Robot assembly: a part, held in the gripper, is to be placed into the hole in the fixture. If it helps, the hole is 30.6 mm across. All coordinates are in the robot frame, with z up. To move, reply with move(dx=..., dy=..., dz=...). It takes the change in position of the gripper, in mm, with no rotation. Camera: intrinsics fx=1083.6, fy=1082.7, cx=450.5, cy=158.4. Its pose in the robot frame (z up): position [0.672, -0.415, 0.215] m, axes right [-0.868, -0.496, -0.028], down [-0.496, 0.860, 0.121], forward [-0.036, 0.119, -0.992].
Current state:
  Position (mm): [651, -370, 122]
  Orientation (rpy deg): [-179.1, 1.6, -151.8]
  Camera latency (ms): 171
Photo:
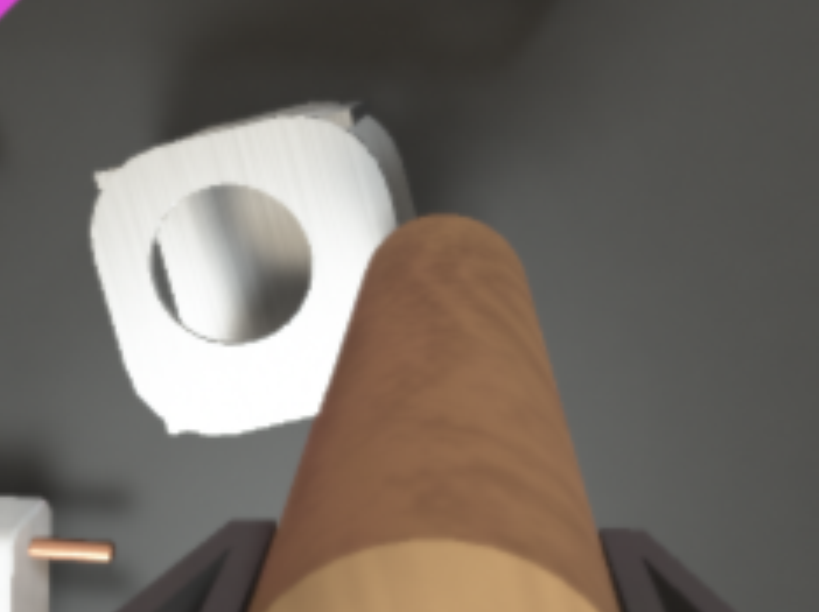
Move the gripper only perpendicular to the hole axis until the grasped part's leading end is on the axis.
move(dx=36, dy=17, dz=0)
